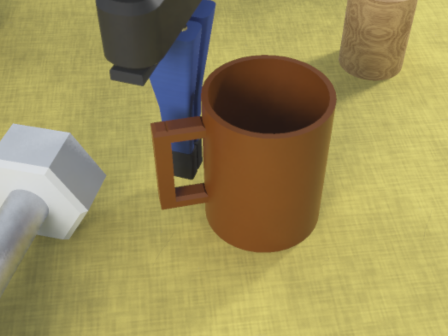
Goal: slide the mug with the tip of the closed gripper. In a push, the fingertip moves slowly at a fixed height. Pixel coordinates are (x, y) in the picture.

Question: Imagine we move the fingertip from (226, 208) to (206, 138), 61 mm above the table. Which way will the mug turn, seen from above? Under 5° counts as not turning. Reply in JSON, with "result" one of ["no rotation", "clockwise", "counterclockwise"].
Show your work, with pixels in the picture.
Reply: In the picture, it goes mostly up.
The center of mass is at (254, 164). Projected to the push's height, it's at (255, 136).
The push's line passes left of the center of mass.
Pushing up, left of the center of mass, turns it clockwise.
Answer: {"result": "clockwise"}
